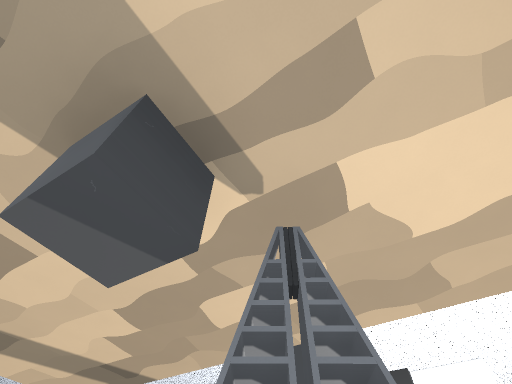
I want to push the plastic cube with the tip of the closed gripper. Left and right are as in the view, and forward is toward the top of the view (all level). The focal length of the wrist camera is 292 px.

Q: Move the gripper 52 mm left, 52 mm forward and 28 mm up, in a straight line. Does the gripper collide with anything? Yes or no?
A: Yes

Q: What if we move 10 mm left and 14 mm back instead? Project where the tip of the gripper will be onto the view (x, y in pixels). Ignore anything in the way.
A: [267, 251]
